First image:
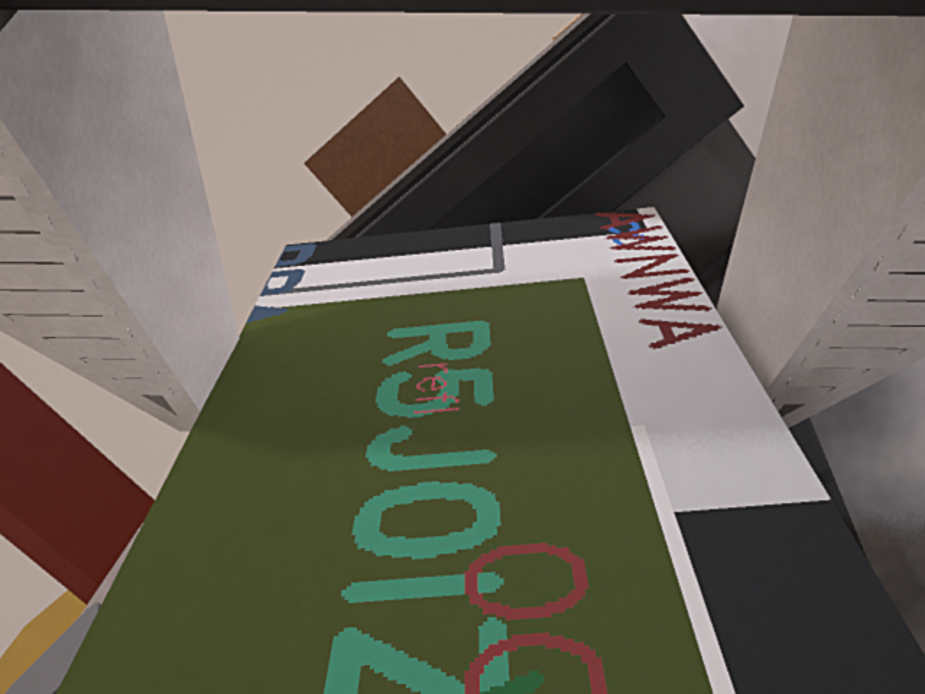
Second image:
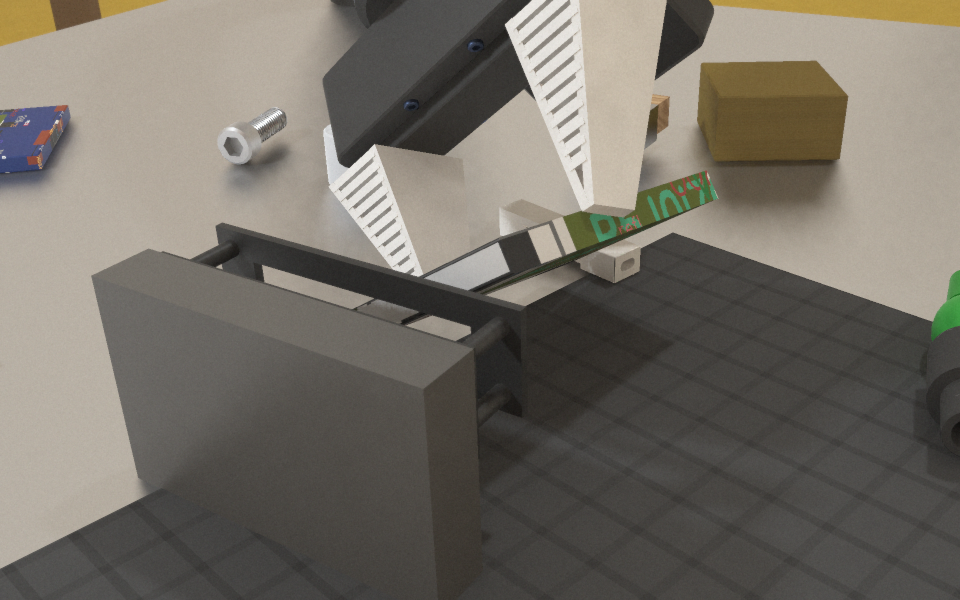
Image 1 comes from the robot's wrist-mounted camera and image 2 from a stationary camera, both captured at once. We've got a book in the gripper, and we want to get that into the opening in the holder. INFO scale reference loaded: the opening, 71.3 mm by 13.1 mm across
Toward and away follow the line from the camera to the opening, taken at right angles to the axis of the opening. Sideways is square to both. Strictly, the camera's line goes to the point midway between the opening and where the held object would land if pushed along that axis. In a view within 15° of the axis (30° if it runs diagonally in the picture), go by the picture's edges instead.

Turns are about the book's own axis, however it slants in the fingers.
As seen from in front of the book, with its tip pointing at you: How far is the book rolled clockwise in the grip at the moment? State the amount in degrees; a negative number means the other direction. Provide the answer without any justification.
+7
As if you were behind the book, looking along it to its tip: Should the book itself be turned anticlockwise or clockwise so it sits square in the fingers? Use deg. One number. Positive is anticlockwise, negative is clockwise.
-7
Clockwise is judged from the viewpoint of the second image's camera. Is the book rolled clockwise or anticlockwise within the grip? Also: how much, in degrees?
clockwise, 7°
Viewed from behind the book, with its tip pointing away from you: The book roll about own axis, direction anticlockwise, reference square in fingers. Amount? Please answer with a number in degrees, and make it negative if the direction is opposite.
+7
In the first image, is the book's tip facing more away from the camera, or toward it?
away
